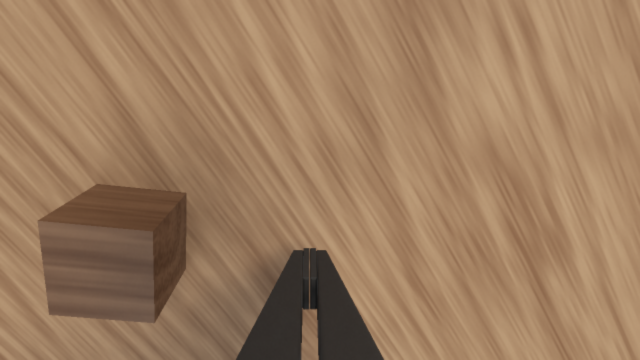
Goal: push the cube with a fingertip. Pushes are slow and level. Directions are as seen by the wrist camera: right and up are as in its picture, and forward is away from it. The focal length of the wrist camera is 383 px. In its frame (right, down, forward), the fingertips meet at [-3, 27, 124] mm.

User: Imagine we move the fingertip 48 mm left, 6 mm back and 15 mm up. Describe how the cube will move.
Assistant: It slides, and turns counterclockwise by about 25° (seen from above).

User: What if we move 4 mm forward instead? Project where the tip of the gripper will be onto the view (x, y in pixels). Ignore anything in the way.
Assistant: [310, 259]
